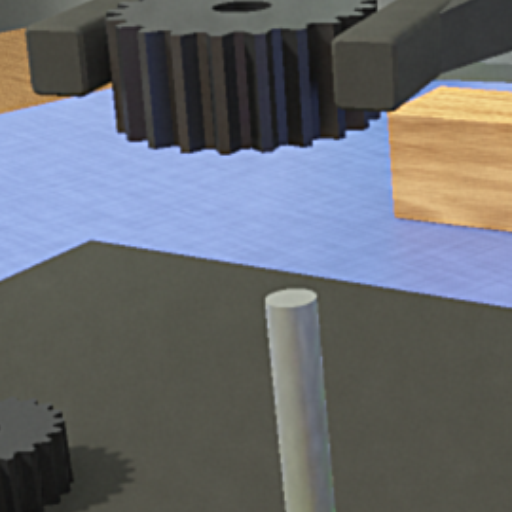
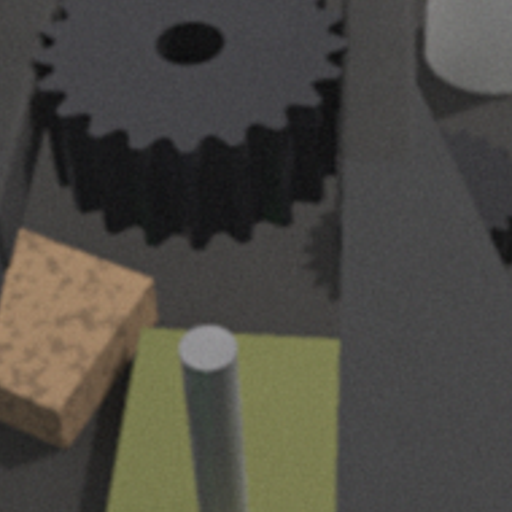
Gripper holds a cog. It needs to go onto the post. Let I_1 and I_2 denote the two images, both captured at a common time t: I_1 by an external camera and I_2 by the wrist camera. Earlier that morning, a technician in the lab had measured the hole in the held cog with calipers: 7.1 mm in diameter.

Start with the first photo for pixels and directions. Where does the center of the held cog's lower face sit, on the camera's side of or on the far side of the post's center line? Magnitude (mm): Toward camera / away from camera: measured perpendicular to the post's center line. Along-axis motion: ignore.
Camera's side, 6.8 mm
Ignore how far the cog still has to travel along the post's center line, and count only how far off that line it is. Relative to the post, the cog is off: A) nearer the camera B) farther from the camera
A
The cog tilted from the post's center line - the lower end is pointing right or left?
Left
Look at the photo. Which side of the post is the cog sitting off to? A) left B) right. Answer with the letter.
A
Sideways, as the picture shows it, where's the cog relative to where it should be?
Too far left
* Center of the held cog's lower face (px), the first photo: (249, 117)
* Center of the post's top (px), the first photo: (290, 298)
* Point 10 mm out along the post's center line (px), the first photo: (284, 224)
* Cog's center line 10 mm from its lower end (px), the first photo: (243, 35)
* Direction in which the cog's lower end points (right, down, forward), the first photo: [0.04, 0.93, 0.35]
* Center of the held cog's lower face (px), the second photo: (200, 140)
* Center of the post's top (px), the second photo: (207, 347)
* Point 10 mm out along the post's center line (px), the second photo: (202, 291)
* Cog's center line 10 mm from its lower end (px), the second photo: (192, 68)
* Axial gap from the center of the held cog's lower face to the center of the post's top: 26.0 mm
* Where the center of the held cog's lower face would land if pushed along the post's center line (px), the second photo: (212, 299)
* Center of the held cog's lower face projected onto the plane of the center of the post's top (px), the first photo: (269, 319)
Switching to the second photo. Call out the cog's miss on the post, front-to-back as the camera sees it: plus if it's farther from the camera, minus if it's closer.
+7.3 mm
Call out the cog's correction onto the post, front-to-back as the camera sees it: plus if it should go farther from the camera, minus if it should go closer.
-7.3 mm
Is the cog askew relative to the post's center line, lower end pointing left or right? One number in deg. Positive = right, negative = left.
+1.6
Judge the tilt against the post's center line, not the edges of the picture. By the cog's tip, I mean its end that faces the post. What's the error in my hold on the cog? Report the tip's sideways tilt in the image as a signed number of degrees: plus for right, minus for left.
1.6°
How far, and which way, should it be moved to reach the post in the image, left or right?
1.0 mm left
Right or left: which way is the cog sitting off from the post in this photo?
right
